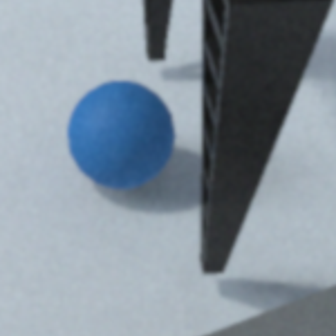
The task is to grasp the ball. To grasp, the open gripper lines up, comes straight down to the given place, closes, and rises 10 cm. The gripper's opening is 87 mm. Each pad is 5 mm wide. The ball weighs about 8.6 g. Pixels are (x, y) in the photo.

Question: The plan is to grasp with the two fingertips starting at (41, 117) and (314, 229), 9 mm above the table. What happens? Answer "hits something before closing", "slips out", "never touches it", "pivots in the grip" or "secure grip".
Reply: secure grip
